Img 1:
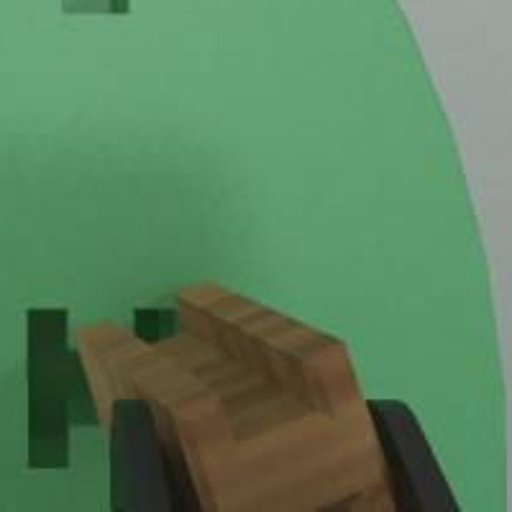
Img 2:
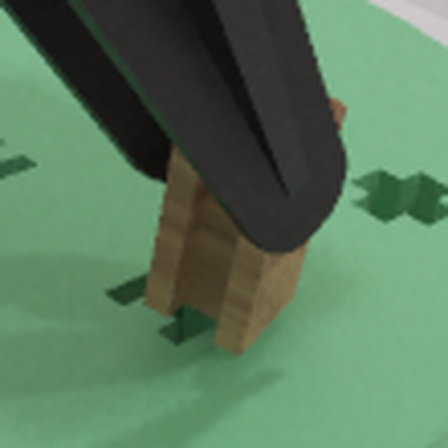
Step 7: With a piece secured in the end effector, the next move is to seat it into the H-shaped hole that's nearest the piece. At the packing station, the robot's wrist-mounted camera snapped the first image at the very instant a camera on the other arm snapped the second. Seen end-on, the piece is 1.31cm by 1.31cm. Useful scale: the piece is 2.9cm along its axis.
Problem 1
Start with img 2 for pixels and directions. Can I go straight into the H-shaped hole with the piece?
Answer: Not yet. Swing the piece's tail end 6.3° to the left and 7.1° further from the camera, pivoting on its tip. Roll it 17.8° clockwise, as seen from its tail end. Shift the piece 4.4 mm to the left and 2.9 mm further from the camera. Then push it straight in.

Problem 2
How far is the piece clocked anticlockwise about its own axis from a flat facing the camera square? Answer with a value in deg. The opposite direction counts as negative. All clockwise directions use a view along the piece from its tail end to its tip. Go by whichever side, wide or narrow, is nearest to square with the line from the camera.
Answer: -21.5

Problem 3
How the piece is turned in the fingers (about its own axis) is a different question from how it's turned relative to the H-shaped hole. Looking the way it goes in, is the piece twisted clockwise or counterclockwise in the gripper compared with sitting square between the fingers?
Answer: It's twisted counterclockwise in the gripper.
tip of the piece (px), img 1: (161, 377)
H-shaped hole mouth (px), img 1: (102, 387)
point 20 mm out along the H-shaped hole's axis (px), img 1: (128, 450)
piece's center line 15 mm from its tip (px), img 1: (221, 421)
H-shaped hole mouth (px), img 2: (181, 298)
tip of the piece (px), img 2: (218, 305)
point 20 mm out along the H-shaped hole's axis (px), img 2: (191, 151)
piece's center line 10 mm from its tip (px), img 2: (233, 241)
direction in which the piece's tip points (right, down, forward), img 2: [-0.17, 0.72, 0.67]
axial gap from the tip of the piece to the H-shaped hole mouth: 1.4 mm
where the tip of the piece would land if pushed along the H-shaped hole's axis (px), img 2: (217, 315)
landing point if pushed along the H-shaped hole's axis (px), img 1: (159, 373)
